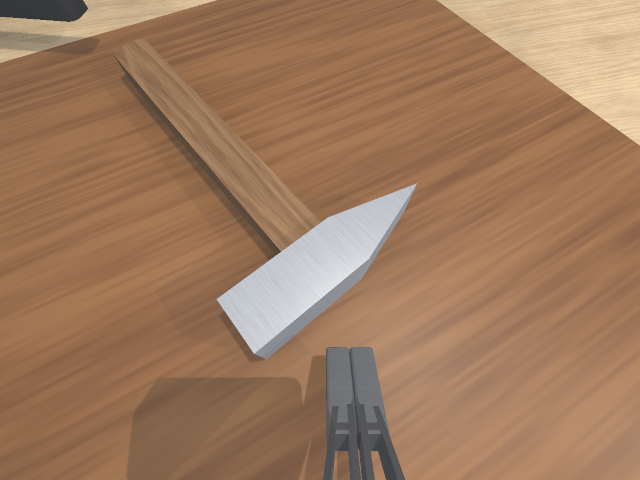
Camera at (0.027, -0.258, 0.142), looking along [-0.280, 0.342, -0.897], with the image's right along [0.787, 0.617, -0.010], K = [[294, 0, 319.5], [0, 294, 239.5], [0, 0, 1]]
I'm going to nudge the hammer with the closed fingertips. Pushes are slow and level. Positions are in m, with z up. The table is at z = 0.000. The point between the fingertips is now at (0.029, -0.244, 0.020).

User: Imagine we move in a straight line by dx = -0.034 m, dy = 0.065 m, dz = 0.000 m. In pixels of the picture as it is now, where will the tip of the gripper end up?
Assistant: (370, 200)

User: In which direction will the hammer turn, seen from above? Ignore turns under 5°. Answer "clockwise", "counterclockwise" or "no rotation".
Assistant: counterclockwise

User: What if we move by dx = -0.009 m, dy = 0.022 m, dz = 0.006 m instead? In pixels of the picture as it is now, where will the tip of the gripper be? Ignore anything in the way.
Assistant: (363, 292)
